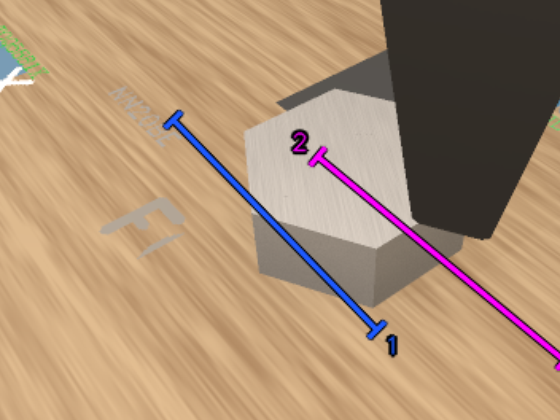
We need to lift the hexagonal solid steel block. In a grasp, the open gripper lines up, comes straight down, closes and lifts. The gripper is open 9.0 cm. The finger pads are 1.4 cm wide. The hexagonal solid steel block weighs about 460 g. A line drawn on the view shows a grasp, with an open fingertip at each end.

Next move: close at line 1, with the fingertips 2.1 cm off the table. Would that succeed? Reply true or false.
false
